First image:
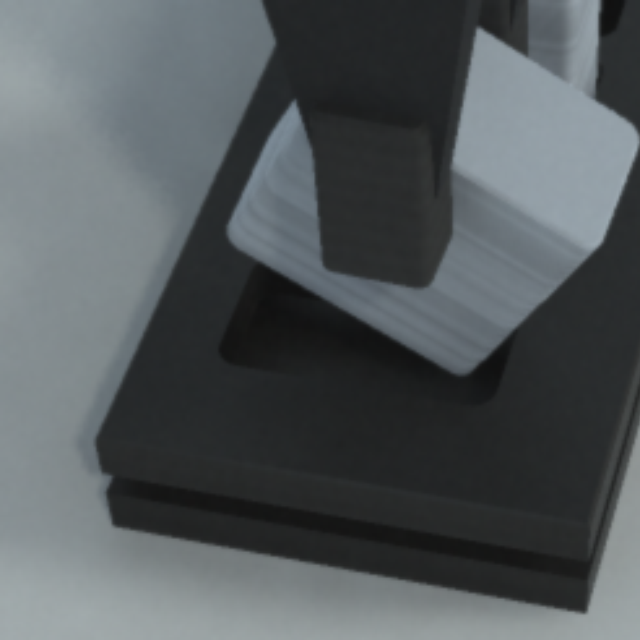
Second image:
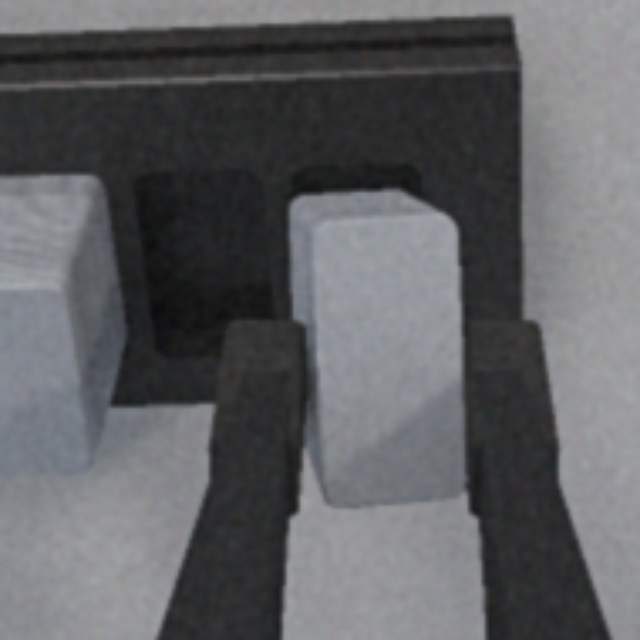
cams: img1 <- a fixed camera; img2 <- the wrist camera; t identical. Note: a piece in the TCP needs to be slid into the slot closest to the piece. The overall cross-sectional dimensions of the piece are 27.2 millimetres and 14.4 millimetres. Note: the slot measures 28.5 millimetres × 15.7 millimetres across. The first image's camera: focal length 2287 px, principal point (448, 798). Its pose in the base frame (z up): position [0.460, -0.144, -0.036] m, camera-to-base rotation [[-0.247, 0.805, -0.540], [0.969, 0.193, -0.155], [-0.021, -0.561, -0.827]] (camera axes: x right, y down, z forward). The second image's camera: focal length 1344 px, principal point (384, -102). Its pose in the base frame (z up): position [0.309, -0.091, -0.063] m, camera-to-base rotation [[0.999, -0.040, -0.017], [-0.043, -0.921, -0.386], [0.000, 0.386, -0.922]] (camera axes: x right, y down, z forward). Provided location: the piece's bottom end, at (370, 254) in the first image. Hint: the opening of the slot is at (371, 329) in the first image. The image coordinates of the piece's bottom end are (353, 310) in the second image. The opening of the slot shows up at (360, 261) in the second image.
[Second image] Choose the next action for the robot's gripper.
Tilt the piece's rear end 8° to the left and 30° further from the camera, pivoting on its leading end. Turn it 2° anticlockwise, as seen from its rear end. Shift the piece 0.6 mm to the right. Then guide it straight in.
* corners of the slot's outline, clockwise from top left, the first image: (258, 253), (528, 297), (491, 409), (212, 361)
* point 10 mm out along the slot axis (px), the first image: (366, 253)
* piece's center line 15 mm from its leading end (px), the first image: (433, 179)
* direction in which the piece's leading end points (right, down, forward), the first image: [-0.41, 0.25, 0.88]
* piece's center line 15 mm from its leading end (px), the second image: (372, 335)
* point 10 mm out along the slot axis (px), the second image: (358, 315)
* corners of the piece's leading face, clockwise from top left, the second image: (288, 196), (409, 189), (419, 425), (296, 435)
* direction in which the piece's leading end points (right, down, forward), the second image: [-0.16, 0.12, 0.98]
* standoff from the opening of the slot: 9.3 mm
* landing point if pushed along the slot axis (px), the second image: (355, 259)
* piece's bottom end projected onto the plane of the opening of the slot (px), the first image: (375, 325)

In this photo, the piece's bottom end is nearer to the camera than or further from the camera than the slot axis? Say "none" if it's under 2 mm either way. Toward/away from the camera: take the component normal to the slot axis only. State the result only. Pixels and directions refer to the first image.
none

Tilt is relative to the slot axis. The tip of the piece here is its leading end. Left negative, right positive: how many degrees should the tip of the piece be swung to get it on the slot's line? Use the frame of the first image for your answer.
24°
